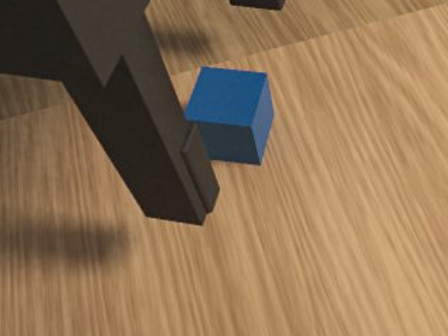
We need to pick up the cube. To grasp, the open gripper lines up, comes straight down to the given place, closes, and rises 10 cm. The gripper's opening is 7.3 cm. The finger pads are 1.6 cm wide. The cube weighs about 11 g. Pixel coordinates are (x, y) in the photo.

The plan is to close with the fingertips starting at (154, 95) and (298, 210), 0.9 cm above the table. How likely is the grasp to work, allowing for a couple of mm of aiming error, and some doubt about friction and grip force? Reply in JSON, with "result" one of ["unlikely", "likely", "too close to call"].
{"result": "too close to call"}
